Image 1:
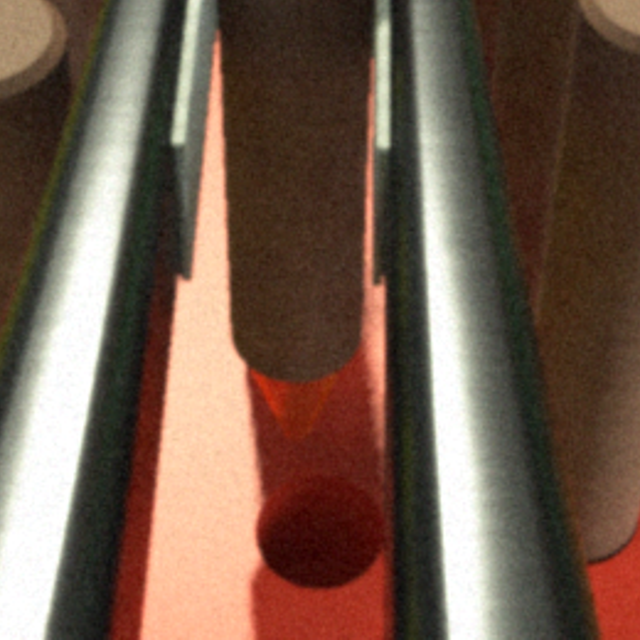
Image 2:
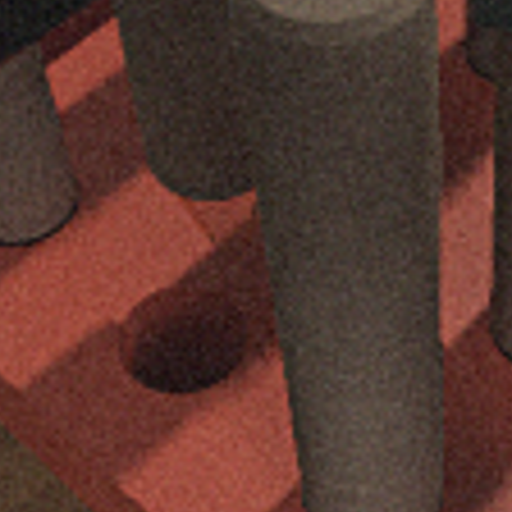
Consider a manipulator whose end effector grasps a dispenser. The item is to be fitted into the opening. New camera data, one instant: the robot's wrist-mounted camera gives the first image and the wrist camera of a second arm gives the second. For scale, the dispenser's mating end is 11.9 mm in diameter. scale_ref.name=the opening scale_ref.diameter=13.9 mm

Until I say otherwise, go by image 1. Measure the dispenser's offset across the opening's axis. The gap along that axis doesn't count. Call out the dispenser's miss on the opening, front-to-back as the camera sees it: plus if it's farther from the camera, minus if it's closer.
+9.4 mm
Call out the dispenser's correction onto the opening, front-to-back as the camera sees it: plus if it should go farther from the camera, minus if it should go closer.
-9.4 mm
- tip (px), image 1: (296, 432)
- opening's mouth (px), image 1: (320, 530)
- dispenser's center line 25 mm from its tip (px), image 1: (296, 284)
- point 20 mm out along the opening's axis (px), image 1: (321, 419)
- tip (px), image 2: (233, 252)
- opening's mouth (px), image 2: (182, 338)
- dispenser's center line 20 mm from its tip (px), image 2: (212, 134)
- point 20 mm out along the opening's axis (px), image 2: (156, 228)
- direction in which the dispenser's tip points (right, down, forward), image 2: [0.11, 0.76, 0.65]
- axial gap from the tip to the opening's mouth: 4.3 mm
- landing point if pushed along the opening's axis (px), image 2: (237, 275)
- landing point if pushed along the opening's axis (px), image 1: (296, 455)
